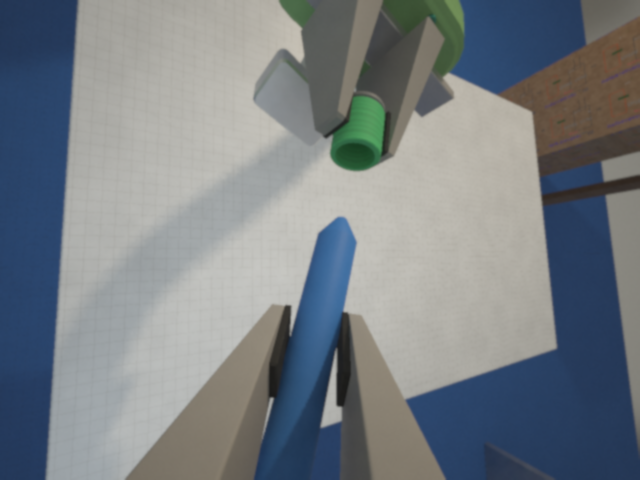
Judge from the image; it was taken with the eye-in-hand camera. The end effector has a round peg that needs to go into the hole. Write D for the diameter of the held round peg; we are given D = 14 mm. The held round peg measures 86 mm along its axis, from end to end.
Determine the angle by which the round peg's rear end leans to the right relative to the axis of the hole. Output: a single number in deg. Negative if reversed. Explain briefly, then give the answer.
Tip at (341, 219)
50 mm back along its center line: (307, 367)
If it were straight, that would be at (320, 369)
The difference has a component of 12.9 px to the left
At about 3.44 px/mm, that's 12.9 / 3.44 = 3.8 mm
Its rear end leans asin(3.8 / 50) = 4° that way, so its tip points to the right
So: -4
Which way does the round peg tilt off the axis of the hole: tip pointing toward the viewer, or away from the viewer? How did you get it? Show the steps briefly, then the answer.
If it were straight, the round peg would be seen about 65° from end-on
It's seen about 59° from end-on
Its rear end leans 65 - 59 = 6° toward the viewer, so its tip points away from the viewer
So: Away
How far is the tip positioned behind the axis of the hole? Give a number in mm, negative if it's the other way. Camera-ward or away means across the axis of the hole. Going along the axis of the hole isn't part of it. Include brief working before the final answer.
Tip at (341, 219), hole at (354, 156)
Gap along the axis ≈ 25.8 mm
Pushed straight in, it lands at (350, 160)
Its miss has a component of 4.4 px away from the viewer
Scale that way ≈ 1.65 px/mm
Offset = 4.4 / 1.65 = 2.7 mm
So: +2.7
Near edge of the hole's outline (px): (356, 142)
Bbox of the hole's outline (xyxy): [335, 142, 374, 168]
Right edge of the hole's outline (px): (374, 158)
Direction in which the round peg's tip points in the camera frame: [0.24, -0.88, 0.42]
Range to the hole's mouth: 10.8 cm
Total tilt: 7°
